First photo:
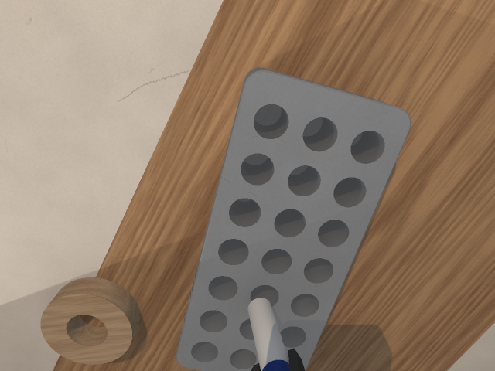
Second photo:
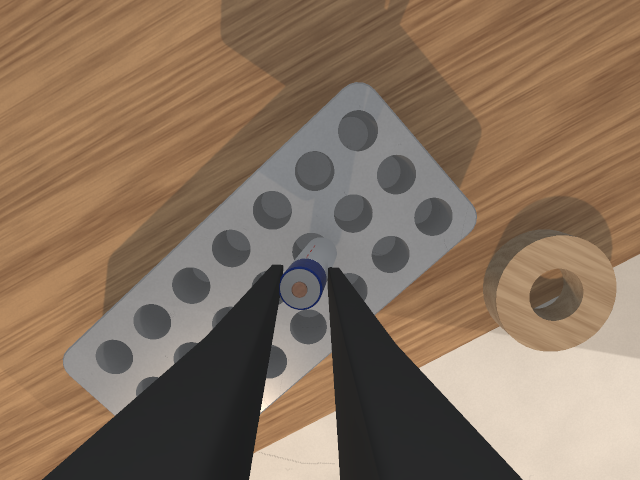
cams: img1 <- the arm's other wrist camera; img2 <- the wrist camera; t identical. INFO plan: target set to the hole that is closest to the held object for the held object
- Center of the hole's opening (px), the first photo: x=264, y=297
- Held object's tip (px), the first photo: x=259, y=307
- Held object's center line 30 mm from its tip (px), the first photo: x=273, y=361
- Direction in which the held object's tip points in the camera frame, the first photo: [-0.14, -0.30, 0.94]
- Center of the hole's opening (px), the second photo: x=311, y=251
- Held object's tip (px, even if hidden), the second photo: x=321, y=252
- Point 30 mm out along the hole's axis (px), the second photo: x=311, y=275
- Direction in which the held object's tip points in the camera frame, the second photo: [0.11, -0.15, 0.98]
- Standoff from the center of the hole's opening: 4 mm
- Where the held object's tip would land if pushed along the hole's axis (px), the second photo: x=320, y=250
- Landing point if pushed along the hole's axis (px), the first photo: x=259, y=301
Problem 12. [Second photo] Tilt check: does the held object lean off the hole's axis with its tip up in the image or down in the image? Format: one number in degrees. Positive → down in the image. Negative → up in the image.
1.7
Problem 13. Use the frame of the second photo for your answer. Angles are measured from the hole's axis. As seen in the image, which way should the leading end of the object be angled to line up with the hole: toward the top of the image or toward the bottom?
top
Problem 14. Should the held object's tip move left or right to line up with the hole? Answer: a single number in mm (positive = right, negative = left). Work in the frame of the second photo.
-3
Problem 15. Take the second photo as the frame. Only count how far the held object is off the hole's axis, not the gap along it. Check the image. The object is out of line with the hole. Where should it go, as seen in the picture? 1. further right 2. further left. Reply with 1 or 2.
2
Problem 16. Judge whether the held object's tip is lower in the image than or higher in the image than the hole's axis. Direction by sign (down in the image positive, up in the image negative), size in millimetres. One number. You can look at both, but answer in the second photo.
-1
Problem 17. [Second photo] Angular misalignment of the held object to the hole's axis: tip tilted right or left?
Right
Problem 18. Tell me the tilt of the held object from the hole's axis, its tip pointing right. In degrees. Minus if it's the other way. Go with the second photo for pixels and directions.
7.7
